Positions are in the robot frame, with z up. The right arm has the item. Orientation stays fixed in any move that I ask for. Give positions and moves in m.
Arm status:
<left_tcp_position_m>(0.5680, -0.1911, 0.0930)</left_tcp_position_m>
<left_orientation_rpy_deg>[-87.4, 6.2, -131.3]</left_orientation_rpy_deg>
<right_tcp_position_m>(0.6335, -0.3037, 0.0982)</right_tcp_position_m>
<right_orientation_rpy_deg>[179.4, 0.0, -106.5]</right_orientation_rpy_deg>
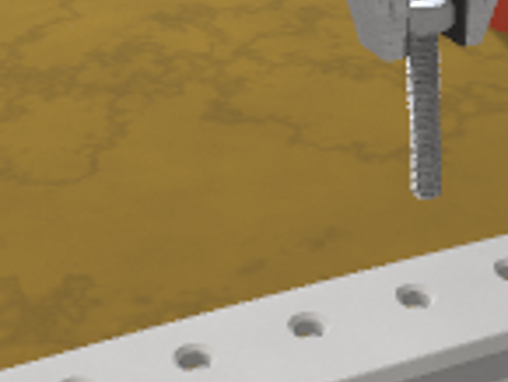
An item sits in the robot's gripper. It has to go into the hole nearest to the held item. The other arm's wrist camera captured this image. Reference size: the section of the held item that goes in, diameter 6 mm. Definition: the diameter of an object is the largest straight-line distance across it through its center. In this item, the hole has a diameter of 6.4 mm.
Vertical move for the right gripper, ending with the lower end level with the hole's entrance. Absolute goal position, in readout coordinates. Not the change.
(0.6335, -0.3037, 0.0740)
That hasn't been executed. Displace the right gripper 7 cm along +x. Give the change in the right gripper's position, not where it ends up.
(0.0700, 0.0000, 0.0000)
